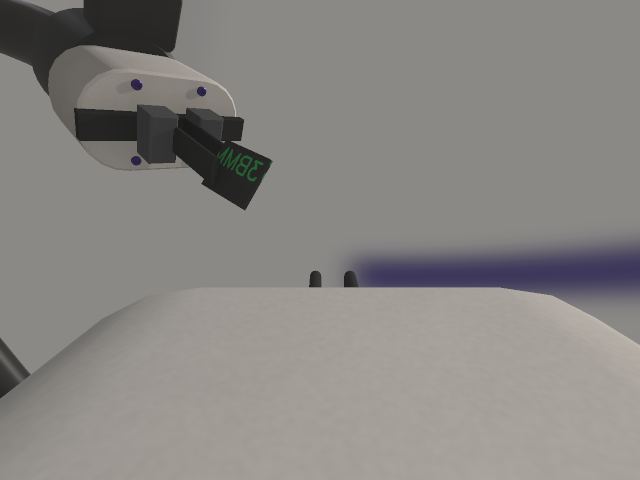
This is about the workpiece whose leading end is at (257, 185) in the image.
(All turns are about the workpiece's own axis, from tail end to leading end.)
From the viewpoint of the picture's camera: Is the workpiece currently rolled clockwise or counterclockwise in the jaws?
clockwise
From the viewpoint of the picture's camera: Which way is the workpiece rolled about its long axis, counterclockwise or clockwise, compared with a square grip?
clockwise
